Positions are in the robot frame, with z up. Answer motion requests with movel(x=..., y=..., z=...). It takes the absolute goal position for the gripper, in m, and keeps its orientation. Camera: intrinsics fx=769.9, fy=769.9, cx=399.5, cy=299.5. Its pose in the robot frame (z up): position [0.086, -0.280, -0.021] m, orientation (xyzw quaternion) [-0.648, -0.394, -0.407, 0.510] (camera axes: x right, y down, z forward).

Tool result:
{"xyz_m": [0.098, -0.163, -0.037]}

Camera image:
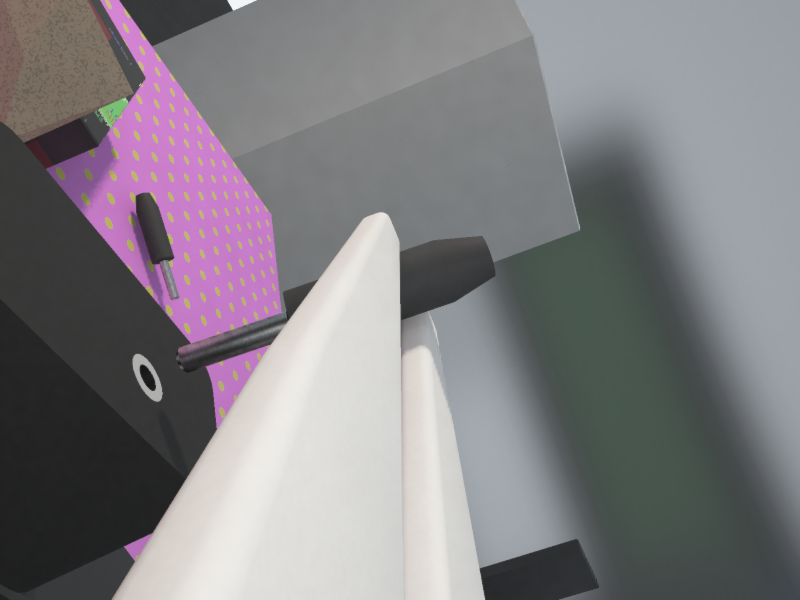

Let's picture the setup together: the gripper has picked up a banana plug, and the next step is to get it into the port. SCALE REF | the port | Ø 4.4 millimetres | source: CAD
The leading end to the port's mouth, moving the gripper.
movel(x=0.098, y=-0.164, z=-0.042)
